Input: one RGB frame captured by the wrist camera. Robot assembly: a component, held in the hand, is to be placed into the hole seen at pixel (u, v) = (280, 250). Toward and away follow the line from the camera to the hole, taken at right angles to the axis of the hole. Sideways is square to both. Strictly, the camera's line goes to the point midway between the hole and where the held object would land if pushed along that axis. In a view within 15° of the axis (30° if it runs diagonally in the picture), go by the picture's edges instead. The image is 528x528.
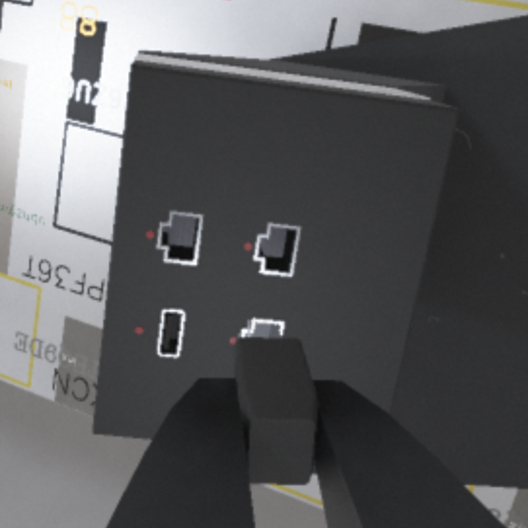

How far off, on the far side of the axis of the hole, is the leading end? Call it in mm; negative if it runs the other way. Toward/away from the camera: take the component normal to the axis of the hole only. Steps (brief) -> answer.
Leading end at (261, 343), hole at (280, 250)
Gap along the axis ≈ 32.2 mm
Pushed straight in, it lands at (248, 296)
Its miss has a component of 32.8 px further from the camera
Scale that way ≈ 3.6 px/mm
Offset = 32.8 / 3.6 = 9.1 mm
=> +9.1
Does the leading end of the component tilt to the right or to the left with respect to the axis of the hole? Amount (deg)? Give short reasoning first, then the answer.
Leading end at (261, 343)
30 mm back along its center line: (272, 406)
If it were straight, that would be at (278, 403)
The difference has a component of 6.4 px to the left
At about 5.26 px/mm, that's 6.4 / 5.26 = 1.2 mm
Its back end leans asin(1.2 / 30) = 2° that way, so its leading end points to the right
=> 2° right
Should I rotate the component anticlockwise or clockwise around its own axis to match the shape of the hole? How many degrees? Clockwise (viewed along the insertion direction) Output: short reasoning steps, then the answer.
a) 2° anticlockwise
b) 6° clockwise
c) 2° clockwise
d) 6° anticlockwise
Across its leading end, its midline runs from (241, 342) to (280, 343)
Matched to the hole, that would run from (242, 340) to (280, 345)
So it's rolled about 6° anticlockwise
=> b
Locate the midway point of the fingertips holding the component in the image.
(269, 386)
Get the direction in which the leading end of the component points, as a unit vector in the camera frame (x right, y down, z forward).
[0.00, -0.32, 0.95]
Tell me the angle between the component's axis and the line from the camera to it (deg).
24
